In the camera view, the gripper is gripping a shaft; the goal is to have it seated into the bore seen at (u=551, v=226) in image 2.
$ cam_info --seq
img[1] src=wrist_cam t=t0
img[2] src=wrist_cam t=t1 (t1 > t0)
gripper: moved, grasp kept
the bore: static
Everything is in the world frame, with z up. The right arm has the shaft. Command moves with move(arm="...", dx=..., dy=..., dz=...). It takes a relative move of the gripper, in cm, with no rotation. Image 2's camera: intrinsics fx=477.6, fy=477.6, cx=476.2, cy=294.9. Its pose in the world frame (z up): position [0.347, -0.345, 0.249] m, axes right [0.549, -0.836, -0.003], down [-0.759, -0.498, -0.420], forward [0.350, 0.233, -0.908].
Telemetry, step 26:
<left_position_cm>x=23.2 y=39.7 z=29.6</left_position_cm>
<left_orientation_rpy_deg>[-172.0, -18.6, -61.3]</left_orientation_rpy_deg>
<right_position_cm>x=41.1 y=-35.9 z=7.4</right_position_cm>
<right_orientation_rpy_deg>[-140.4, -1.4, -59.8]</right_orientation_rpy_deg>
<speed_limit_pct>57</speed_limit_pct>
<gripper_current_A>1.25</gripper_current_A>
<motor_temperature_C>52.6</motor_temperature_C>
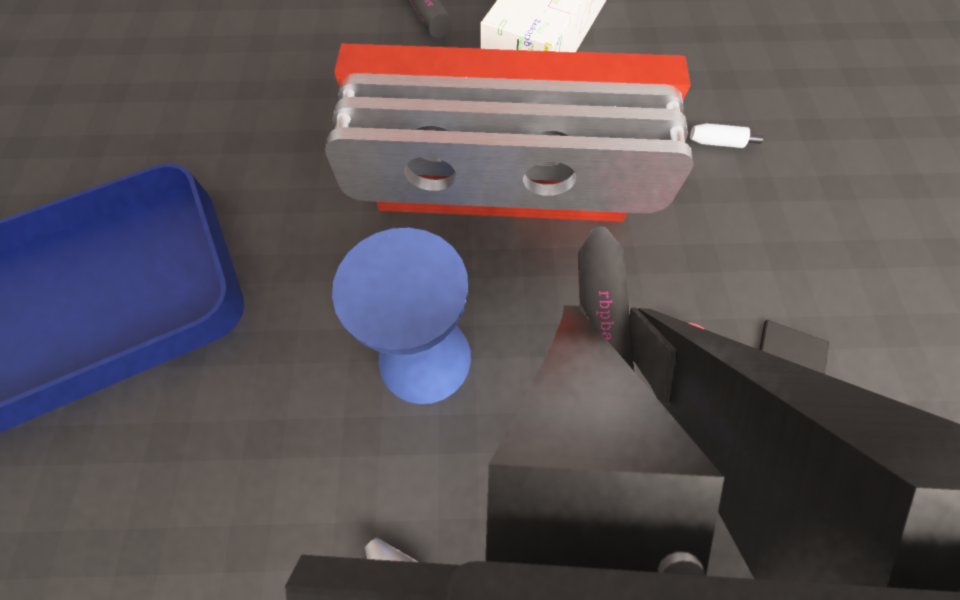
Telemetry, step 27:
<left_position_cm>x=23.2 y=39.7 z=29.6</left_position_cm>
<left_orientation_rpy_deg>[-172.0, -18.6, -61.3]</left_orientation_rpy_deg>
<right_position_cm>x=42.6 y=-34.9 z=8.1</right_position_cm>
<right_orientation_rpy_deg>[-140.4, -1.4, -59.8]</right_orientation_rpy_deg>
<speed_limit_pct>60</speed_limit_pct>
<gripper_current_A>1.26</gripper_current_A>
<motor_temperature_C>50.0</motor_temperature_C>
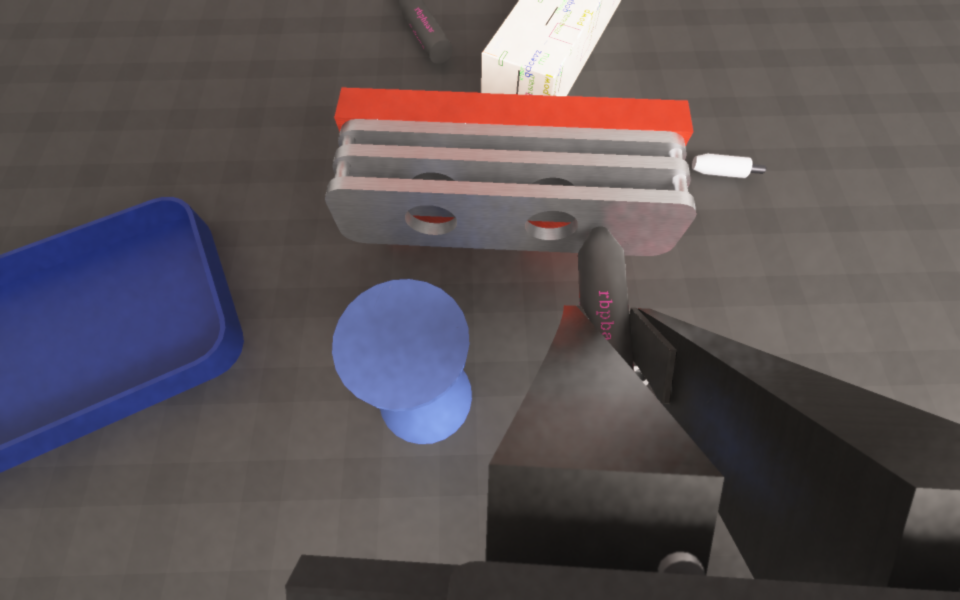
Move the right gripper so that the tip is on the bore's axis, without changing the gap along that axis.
move(arm="right", dx=-1.0, dy=1.7, dz=0.0)

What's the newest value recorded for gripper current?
1.26 A
